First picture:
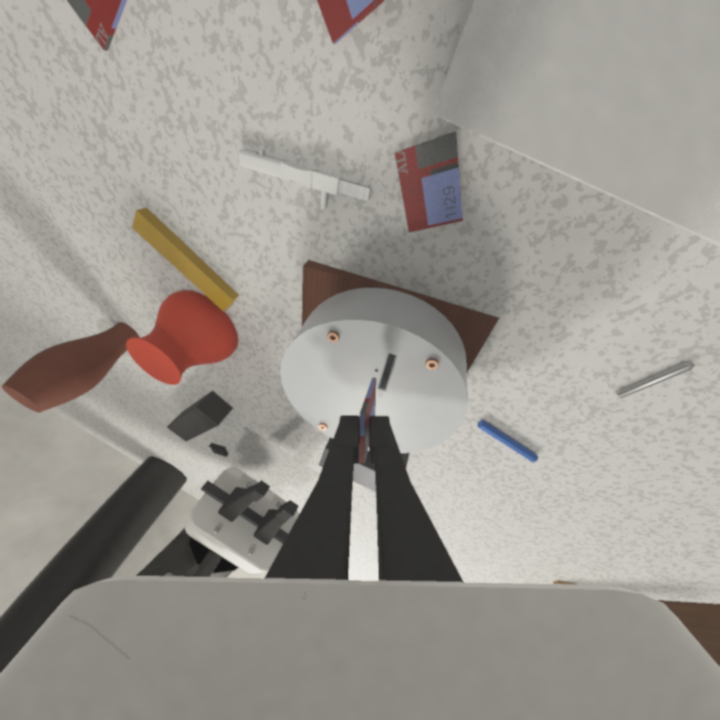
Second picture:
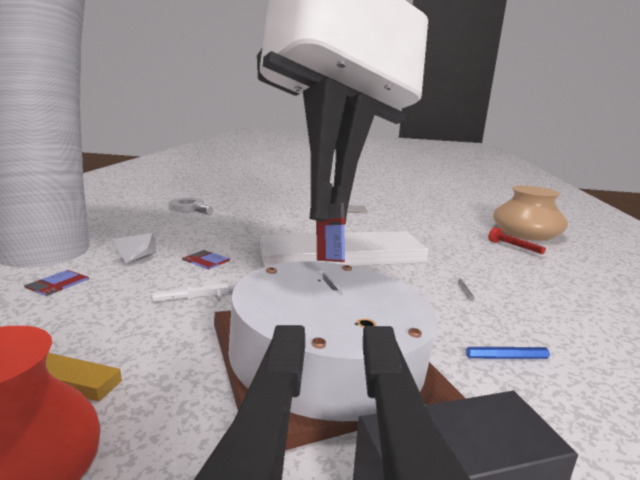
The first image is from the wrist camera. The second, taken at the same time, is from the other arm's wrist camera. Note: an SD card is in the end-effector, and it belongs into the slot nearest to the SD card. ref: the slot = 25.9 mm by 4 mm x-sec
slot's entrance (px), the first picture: (386, 373)
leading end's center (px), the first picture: (373, 399)
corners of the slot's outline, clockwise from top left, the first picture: (388, 353), (396, 356), (385, 390), (378, 388)
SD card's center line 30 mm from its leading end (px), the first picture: (363, 435)
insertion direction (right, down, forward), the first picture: [0.23, -0.64, 0.73]
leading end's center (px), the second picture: (330, 261)
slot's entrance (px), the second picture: (328, 280)
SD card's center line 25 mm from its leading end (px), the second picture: (329, 216)
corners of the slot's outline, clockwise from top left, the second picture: (317, 271), (323, 271), (339, 289), (333, 290)
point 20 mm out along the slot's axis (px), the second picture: (332, 248)
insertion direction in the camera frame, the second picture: [-0.13, 0.94, 0.32]
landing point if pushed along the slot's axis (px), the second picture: (327, 284)
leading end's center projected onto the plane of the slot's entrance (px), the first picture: (379, 379)

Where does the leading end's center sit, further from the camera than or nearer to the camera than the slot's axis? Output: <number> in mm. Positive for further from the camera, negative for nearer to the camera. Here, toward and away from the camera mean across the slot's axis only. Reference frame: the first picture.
6

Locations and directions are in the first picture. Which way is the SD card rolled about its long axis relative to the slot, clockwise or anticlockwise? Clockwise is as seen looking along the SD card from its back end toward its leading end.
anticlockwise

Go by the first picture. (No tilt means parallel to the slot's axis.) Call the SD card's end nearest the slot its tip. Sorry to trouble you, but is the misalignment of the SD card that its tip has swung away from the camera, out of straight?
Yes

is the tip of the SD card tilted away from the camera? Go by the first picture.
yes

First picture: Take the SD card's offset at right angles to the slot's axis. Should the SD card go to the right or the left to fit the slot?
It should go to the right.
